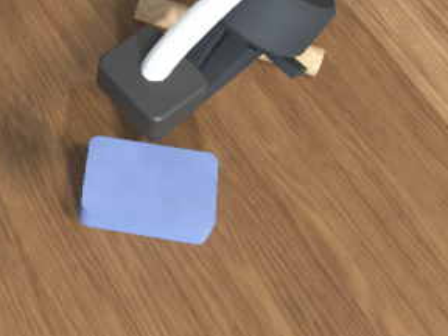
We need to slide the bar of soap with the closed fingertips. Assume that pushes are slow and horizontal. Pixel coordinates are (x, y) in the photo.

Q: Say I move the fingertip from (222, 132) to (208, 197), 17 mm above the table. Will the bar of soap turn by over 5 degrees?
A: Yes.
